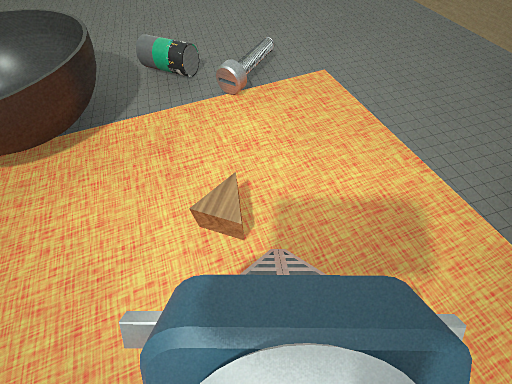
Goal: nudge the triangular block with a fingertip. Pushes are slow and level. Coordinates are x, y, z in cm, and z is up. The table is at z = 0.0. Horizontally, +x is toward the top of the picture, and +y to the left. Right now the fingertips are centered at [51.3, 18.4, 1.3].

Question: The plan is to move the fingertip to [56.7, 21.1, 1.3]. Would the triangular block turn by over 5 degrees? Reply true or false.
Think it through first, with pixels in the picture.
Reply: The push goes from [277, 255] to [237, 181].
In the picture, it goes mostly up.
The center of mass is at [225, 210].
The push's line passes right of the center of mass.
Pushing up, right of the center of mass, turns it counterclockwise.
Answer: true

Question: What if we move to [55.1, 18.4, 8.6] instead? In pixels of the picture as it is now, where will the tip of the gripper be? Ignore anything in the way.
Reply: [284, 107]
